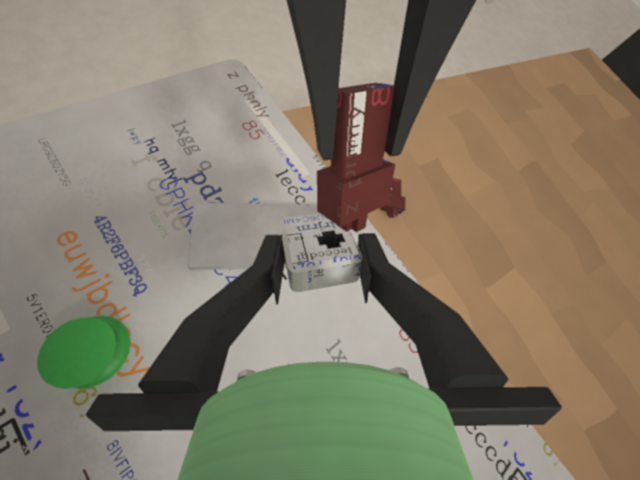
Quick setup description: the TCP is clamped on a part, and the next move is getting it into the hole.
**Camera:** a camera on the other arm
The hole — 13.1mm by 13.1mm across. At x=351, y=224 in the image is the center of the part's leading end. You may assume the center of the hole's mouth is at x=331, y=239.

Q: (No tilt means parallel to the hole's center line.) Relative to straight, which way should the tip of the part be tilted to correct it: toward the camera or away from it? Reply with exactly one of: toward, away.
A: away

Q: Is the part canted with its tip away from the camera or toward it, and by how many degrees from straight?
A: Tip toward the camera, 2°

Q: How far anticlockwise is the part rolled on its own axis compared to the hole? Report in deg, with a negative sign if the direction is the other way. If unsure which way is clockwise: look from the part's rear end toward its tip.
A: 26

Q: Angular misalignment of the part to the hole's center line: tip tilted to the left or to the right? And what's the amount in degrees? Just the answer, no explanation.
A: 1° right

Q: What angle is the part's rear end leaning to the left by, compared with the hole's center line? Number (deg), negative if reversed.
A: 1

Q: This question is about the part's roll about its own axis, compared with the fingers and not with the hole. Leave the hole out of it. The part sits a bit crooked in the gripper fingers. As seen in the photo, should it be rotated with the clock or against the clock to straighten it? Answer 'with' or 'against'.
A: with

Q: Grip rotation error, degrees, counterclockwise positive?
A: +25°

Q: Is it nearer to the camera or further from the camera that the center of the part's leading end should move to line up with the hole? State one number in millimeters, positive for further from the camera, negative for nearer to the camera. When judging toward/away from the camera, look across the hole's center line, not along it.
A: 6.3

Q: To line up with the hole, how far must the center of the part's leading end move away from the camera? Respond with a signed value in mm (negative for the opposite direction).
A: 6.3
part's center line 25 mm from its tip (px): x=356, y=169
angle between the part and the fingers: 3°
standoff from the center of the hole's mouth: 14.6 mm
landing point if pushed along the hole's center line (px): x=349, y=249
